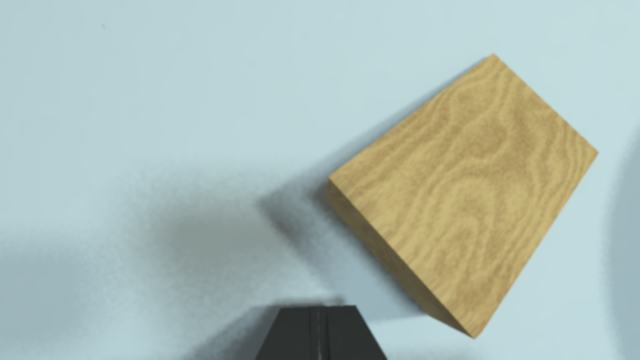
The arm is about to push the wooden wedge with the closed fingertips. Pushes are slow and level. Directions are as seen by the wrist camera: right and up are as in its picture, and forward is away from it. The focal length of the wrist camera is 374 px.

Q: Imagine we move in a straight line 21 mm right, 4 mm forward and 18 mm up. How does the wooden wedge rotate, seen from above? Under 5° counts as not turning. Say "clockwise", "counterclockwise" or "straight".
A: straight
